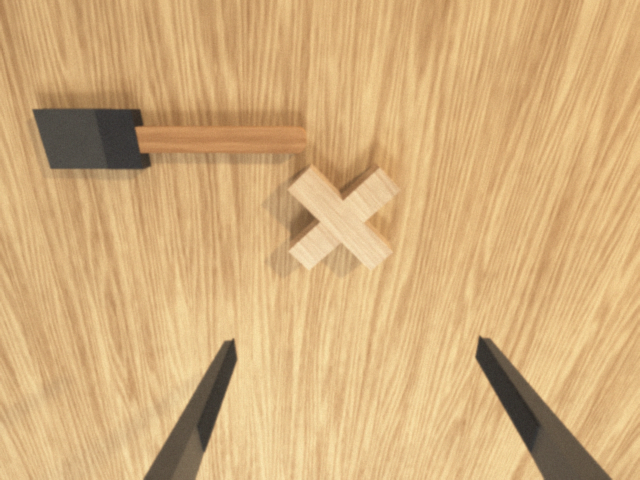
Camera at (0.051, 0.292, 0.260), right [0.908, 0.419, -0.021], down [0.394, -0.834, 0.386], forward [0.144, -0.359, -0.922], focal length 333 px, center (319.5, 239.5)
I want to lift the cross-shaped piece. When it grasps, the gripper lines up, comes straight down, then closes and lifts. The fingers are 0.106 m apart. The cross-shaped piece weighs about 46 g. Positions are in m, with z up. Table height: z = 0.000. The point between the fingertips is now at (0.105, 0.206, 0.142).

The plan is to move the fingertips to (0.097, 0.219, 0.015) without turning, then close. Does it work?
Yes

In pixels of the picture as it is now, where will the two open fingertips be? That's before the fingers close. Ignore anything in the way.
(272, 220) and (409, 218)

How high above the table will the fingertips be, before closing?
0.015 m

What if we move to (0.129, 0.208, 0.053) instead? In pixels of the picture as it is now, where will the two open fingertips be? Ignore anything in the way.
(301, 271) and (454, 268)

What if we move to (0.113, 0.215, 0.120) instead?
(267, 310) and (481, 307)

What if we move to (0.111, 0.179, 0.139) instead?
(230, 388) and (452, 387)

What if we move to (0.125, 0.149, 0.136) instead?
(237, 431) and (439, 430)
